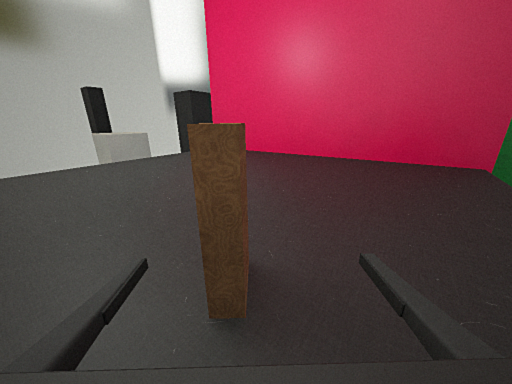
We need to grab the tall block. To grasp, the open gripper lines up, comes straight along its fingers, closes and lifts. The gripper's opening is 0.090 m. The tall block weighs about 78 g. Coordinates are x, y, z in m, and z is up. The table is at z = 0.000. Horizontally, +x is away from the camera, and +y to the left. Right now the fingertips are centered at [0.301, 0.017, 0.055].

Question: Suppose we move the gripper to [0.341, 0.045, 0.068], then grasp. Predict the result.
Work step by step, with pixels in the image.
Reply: Open fingertips: [129, 201] and [282, 198]
Their height above the table: 0.068 m
Way in: clear.
The fingers overlap it by 0.022 m from their tips.
Width at the pads: 0.022 m
Once gripped, the pads press on it about 5° from head-on.
Weight: about 78 g
Center of mass: [228, 214]
The pads can hold that.
Answer: It's held firmly, and lifts cleanly.

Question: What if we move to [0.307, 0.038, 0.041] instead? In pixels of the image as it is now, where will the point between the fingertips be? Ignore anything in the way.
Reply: [210, 277]

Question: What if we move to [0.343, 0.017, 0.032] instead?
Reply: [255, 248]

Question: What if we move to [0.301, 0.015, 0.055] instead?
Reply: [257, 260]
